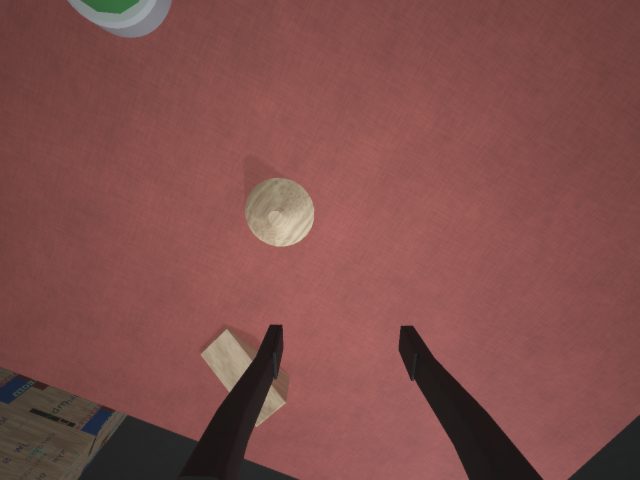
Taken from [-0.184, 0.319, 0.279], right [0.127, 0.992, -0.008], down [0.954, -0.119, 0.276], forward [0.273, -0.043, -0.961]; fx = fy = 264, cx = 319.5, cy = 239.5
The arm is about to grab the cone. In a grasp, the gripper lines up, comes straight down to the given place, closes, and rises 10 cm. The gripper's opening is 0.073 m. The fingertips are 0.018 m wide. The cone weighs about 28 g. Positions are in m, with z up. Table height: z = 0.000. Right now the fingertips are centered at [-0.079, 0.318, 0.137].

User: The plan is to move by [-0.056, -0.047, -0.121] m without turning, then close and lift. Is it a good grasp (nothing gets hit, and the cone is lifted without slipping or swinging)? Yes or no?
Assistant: No

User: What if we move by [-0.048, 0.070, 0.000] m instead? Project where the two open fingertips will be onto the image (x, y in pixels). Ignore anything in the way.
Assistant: [390, 252] and [519, 253]

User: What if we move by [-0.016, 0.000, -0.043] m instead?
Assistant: [287, 283] and [382, 284]
